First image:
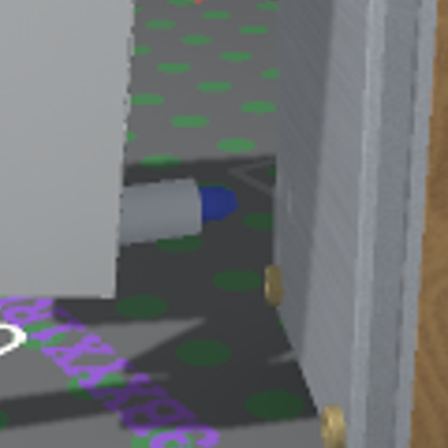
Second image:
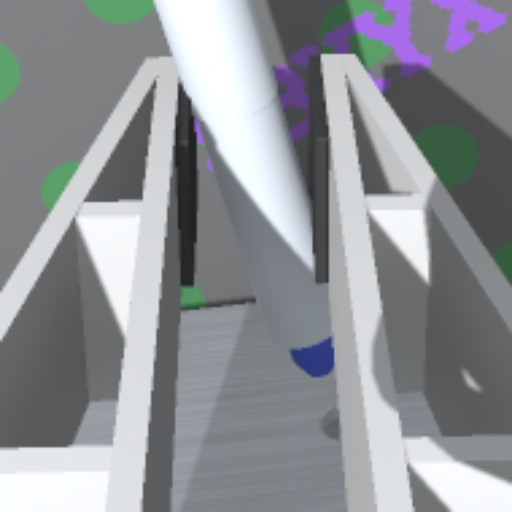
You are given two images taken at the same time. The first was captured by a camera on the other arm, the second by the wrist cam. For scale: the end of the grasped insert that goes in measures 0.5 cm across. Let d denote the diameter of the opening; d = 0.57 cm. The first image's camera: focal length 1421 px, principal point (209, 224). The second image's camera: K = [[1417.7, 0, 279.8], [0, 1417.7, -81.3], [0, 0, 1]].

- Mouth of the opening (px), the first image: (291, 206)
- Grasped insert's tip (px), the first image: (233, 200)
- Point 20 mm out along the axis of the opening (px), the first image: (158, 212)
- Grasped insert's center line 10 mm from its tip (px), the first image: (167, 209)
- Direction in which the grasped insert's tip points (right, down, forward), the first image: [0.96, -0.14, 0.24]
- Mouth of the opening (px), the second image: (347, 420)
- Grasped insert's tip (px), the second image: (320, 368)
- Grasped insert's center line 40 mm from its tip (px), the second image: (213, 32)
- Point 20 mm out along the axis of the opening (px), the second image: (326, 267)
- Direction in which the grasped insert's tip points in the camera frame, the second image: [0.26, 0.90, 0.33]
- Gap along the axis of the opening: 9.1 mm
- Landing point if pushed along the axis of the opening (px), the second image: (330, 436)
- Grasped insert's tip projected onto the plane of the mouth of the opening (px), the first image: (294, 197)
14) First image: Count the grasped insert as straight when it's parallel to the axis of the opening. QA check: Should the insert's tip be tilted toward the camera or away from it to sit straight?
The tip should be tilted 7° toward the camera.
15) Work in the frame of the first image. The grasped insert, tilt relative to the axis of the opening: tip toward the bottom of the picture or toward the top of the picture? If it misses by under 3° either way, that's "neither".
Up
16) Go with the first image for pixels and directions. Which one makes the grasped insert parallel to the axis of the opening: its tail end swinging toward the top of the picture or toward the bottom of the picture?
Up
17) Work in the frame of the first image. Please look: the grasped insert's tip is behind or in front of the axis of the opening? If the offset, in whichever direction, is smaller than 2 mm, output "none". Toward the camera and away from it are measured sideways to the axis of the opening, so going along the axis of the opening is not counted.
In front
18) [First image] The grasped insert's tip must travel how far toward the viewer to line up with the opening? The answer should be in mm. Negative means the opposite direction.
-2.7
